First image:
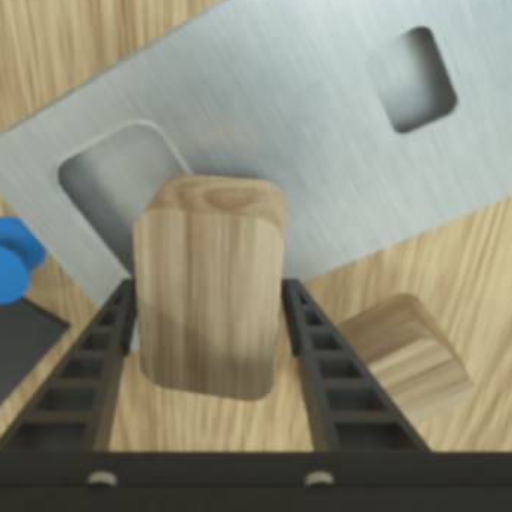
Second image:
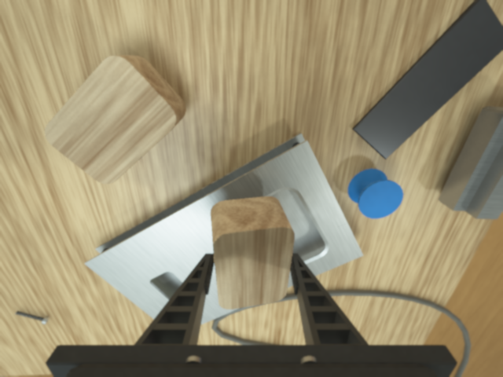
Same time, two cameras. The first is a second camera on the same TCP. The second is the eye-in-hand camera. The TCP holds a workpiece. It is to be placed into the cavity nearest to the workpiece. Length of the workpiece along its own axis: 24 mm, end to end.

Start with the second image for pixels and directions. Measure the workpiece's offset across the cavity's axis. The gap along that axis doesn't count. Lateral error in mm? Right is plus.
-22.8 mm
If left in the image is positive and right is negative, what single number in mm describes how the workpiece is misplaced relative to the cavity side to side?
+22.8 mm
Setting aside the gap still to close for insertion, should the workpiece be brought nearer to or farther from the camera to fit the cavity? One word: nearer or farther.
farther
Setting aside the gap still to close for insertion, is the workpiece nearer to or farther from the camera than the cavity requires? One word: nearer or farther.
nearer
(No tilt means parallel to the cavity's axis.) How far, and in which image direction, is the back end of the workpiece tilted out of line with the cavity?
7.3° to the right
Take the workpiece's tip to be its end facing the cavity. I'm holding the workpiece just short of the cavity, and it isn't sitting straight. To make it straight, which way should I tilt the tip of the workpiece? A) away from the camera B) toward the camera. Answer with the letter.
A
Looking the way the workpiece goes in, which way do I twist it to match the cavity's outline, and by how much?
Counterclockwise, 30.2°
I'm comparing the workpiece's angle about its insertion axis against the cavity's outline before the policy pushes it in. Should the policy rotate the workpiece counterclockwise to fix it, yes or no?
Yes.
